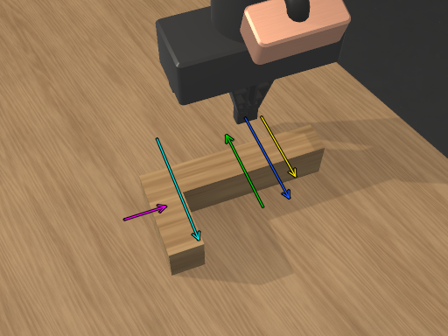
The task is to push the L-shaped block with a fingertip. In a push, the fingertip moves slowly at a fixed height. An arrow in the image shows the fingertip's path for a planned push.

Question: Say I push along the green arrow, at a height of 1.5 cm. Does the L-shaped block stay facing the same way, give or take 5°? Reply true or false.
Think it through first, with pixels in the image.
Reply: The push goes from [263, 206] to [226, 135].
In the image, it goes mostly up.
The center of mass is at [219, 187].
The push's line passes right of the center of mass.
Pushing up, right of the center of mass, turns it counterclockwise.
Answer: false
